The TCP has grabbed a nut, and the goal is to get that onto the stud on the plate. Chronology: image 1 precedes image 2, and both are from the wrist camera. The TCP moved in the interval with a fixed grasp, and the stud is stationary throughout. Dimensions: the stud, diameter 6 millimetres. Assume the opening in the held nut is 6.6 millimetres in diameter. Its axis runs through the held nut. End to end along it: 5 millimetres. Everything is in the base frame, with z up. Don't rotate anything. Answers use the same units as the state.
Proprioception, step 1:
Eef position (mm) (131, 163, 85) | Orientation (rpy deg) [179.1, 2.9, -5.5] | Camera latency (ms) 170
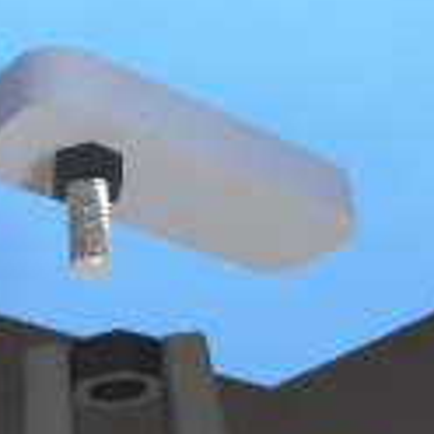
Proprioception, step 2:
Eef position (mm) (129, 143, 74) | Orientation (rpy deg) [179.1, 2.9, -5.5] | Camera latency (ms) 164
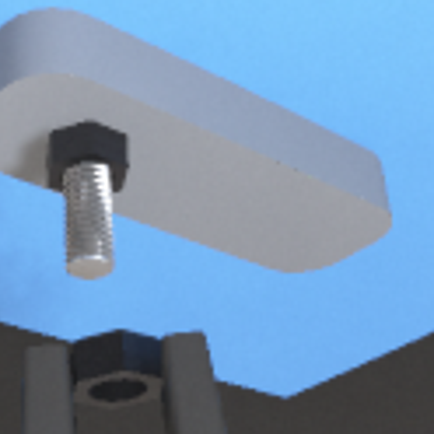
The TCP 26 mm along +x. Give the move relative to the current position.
(26, 0, 0)
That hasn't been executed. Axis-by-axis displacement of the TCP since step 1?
(-2, -20, -11)
